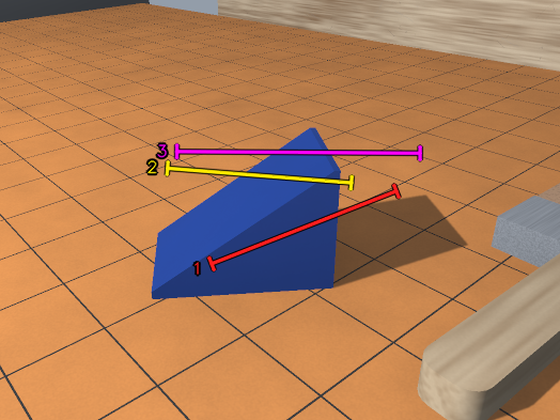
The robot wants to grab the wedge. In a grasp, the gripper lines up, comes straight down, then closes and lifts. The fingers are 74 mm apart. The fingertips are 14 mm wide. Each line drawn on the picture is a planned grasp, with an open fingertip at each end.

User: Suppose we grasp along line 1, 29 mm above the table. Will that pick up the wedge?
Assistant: No
